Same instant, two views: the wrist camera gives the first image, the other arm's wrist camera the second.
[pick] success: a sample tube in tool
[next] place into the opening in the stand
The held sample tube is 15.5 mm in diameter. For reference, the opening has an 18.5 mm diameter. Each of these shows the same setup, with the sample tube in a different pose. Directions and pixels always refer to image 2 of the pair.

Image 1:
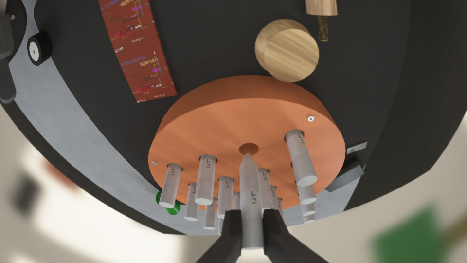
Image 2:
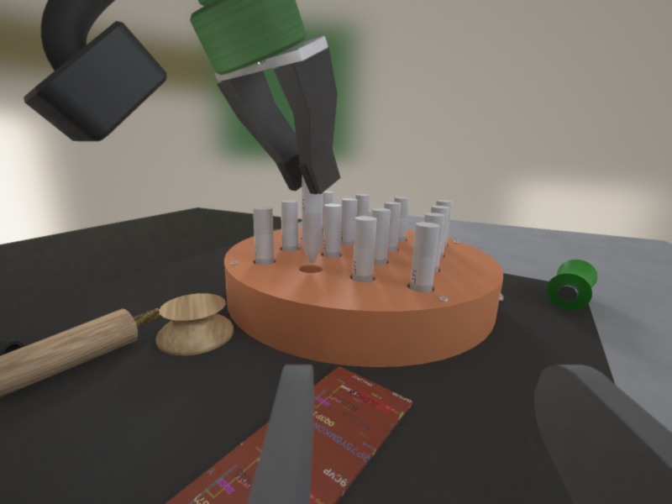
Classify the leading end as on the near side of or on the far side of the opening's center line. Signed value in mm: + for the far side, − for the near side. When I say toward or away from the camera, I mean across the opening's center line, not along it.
-1.3
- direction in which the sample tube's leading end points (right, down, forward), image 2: [-0.03, 0.96, 0.28]
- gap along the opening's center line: 5.5 mm

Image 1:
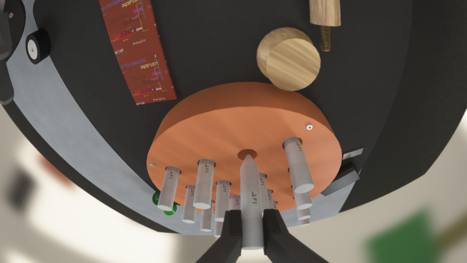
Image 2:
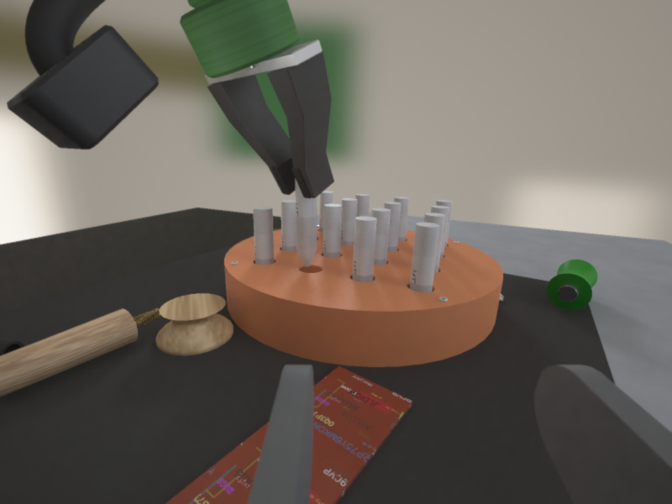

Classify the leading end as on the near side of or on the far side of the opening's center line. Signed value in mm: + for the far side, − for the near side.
-1.9
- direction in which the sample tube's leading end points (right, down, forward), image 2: [-0.02, 0.95, 0.32]
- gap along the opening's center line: 3.0 mm

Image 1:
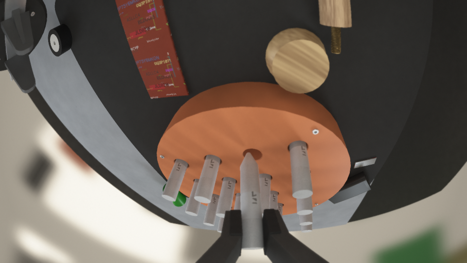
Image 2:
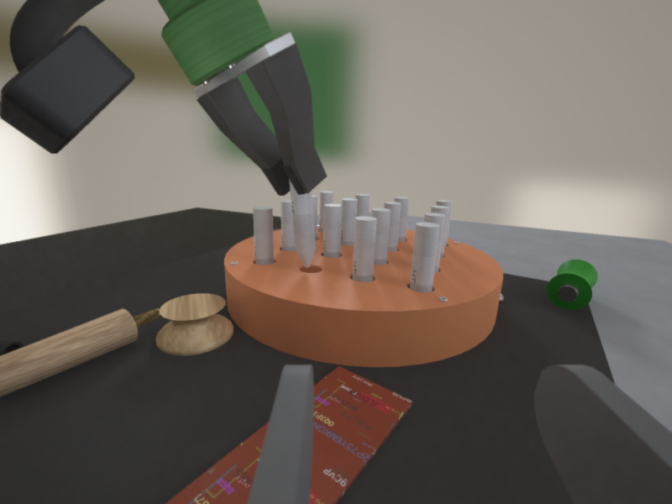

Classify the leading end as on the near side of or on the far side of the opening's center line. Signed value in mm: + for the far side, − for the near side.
-7.6
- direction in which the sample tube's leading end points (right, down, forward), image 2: [0.07, 0.98, 0.19]
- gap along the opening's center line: 4.2 mm

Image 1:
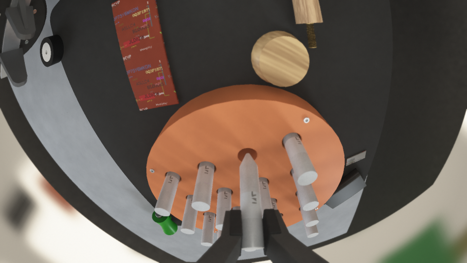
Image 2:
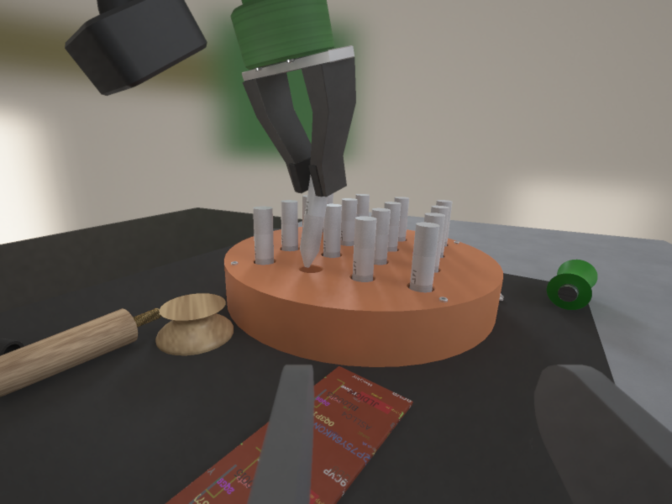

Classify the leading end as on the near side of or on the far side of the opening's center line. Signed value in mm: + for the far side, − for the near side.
-3.0
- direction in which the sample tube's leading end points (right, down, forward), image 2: [-0.16, 0.97, 0.16]
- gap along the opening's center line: 2.6 mm

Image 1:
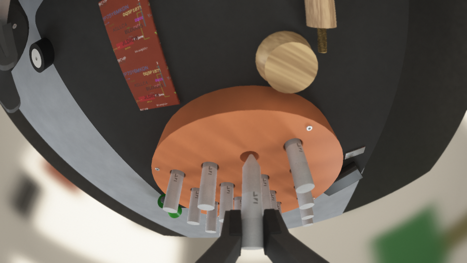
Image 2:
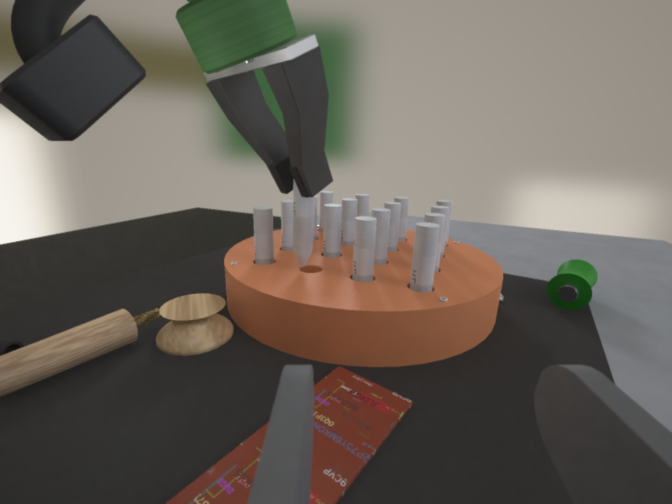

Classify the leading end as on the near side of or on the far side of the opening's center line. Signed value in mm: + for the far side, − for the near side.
-4.9
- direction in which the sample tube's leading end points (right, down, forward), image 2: [-0.05, 0.94, 0.33]
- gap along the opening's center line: 4.0 mm

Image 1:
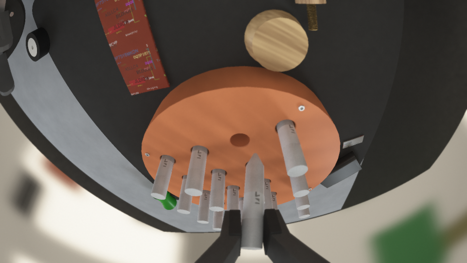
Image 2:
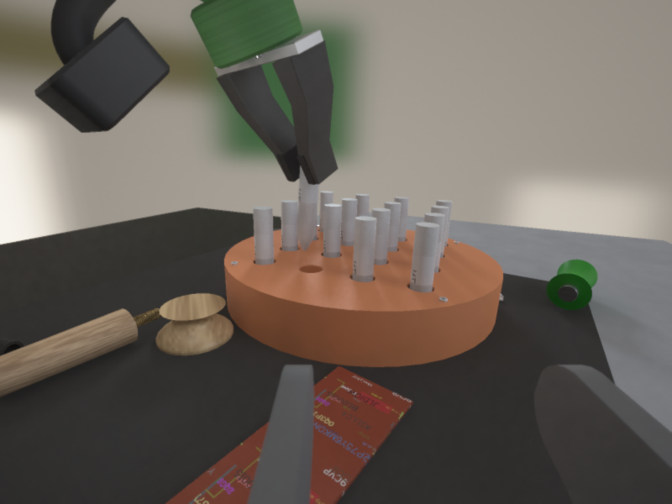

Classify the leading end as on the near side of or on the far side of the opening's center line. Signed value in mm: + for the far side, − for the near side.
+14.0
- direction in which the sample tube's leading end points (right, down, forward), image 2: [-0.10, 0.93, 0.35]
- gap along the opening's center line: 11.6 mm
